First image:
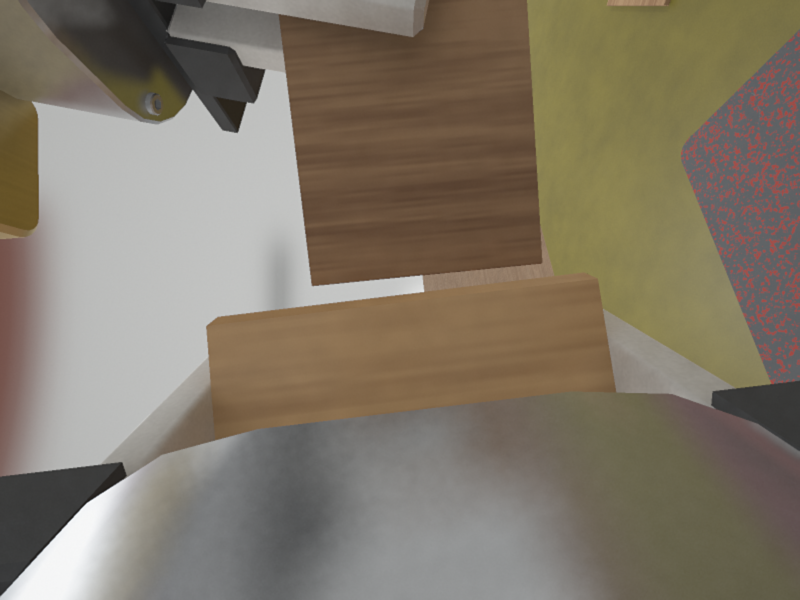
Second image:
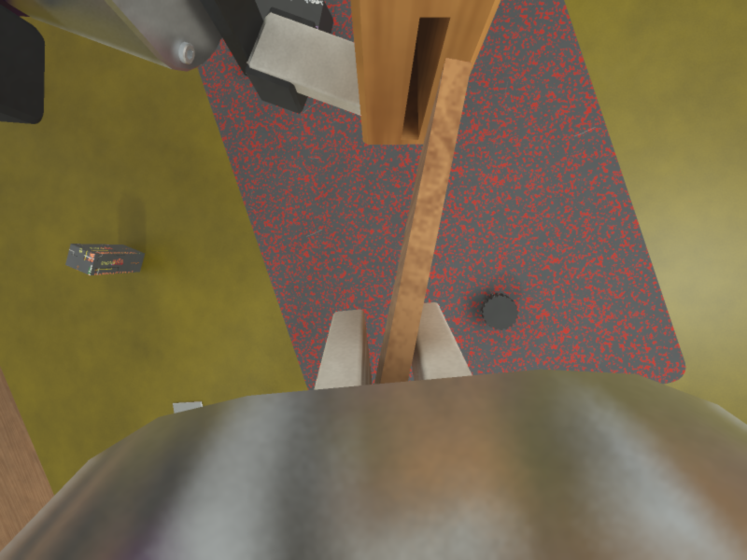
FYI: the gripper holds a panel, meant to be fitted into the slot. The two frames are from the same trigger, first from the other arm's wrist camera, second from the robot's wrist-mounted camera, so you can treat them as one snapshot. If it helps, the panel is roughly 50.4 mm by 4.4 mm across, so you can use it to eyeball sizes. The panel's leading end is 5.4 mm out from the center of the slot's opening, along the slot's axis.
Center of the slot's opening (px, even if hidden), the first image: (423, 297)
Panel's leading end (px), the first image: (426, 274)
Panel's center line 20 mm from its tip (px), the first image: (418, 182)
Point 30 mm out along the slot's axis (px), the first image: (406, 160)
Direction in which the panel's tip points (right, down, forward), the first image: [0.10, 0.99, 0.12]
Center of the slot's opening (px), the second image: (418, 95)
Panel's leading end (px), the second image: (438, 122)
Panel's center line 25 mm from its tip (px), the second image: (417, 228)
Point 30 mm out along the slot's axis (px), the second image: (420, 227)
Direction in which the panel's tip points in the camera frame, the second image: [0.20, -0.98, 0.02]
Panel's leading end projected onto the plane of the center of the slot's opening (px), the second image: (438, 98)
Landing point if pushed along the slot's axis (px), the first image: (429, 298)
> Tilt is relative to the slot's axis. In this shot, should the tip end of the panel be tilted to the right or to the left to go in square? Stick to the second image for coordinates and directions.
It should be tilted to the left.
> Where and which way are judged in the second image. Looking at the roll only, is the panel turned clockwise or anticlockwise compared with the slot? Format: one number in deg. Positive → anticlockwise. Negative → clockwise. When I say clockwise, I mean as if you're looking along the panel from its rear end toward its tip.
1
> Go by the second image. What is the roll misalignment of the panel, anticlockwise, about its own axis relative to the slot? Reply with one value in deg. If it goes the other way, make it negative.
1
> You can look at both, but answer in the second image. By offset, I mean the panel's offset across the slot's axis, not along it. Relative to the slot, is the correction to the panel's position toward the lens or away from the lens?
Toward the lens
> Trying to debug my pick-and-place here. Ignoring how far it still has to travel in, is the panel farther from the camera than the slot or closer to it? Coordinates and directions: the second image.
Farther
